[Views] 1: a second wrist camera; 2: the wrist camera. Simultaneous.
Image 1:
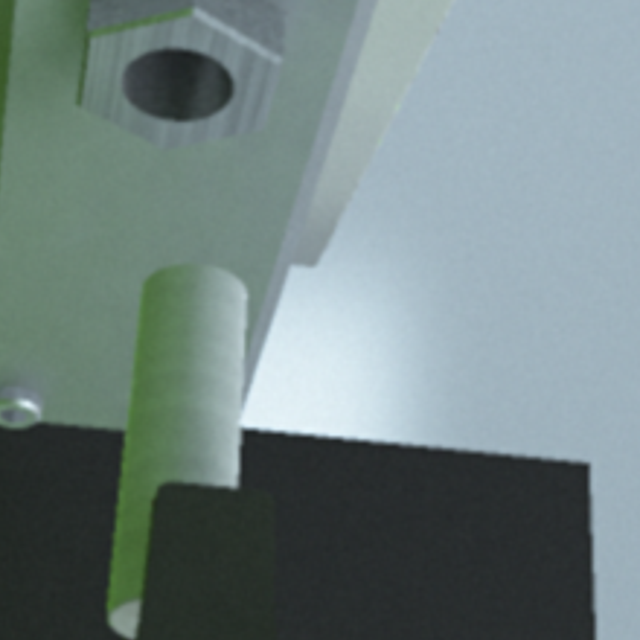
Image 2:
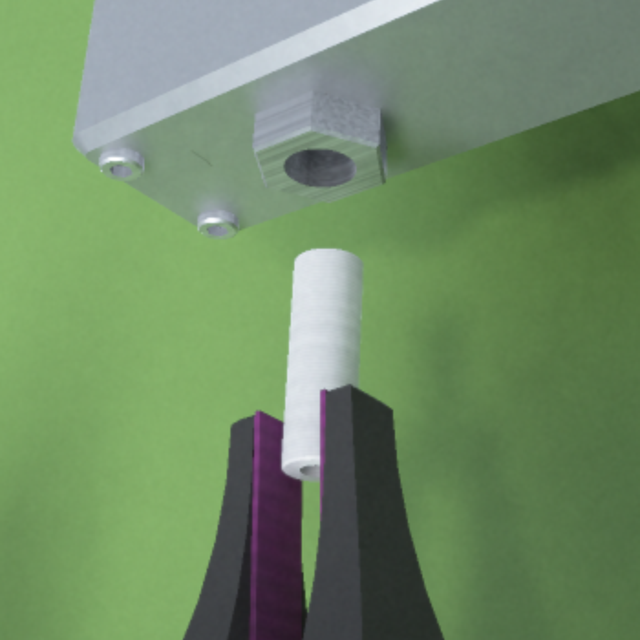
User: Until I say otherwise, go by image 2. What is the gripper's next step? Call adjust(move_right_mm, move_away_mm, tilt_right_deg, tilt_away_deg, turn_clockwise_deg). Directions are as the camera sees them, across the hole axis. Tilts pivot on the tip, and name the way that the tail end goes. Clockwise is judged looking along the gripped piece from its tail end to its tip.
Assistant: adjust(-1.5, 4.8, 0, 0, 0)
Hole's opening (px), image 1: (177, 85)
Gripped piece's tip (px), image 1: (193, 293)
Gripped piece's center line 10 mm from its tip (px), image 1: (183, 425)
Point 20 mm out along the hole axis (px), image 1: (155, 319)
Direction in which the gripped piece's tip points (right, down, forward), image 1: [0.00, -0.71, 0.70]
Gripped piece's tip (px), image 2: (329, 264)
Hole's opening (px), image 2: (320, 168)
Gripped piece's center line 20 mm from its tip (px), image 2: (319, 443)
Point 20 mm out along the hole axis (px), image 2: (311, 326)
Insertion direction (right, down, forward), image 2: [0.05, -0.89, 0.46]
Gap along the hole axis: 15 mm
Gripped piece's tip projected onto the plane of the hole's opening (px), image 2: (335, 146)
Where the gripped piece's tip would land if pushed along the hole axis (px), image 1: (206, 126)
